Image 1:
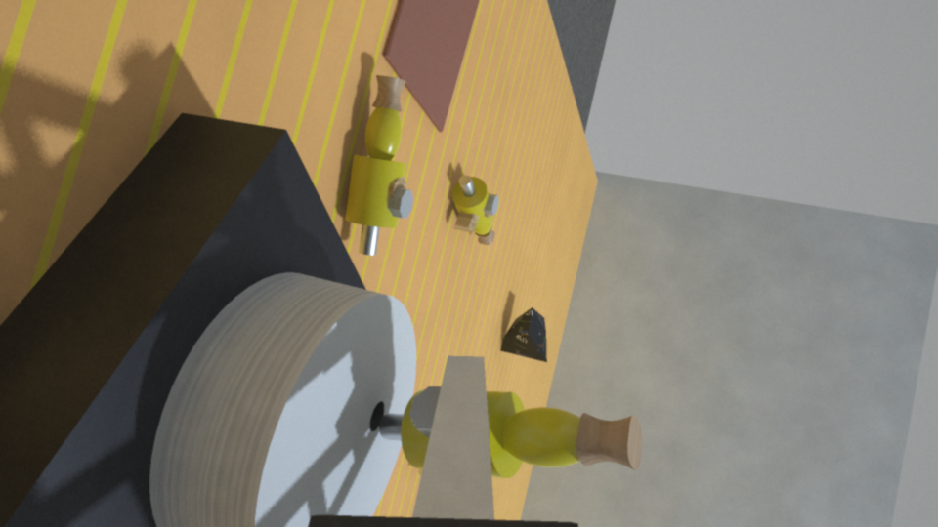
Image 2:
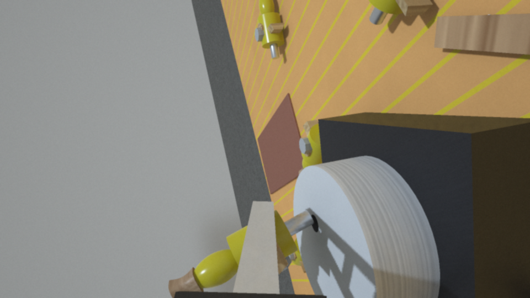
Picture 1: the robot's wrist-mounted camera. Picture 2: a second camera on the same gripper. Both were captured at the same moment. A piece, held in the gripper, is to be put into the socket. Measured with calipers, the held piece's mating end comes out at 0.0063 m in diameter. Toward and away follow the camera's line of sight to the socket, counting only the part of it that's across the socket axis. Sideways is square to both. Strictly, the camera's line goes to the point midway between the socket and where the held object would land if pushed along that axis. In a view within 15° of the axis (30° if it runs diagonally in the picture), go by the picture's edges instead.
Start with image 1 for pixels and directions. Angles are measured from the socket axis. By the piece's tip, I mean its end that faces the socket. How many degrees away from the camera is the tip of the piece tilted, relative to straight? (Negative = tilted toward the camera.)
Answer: 17°
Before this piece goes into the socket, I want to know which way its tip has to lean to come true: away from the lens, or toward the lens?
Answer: Toward the lens
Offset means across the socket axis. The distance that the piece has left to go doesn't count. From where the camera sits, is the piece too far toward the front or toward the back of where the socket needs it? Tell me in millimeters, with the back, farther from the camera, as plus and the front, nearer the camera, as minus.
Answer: +3.3 mm
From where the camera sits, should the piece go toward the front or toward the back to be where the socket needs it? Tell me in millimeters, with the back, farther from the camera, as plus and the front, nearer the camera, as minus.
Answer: -3.3 mm
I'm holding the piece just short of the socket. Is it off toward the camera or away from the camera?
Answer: It's off away from the camera.
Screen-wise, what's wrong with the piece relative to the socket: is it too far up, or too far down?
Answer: It's too far down on the screen.
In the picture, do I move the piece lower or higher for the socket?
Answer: Move it higher in the picture.
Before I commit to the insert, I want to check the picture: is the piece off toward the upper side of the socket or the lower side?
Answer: It's off toward the lower side in the picture.
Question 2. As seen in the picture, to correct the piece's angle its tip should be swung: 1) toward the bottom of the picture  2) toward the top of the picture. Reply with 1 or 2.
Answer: 2
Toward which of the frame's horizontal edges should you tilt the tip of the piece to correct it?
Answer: Toward the top edge
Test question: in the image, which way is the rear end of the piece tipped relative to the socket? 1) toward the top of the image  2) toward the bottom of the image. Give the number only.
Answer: 1
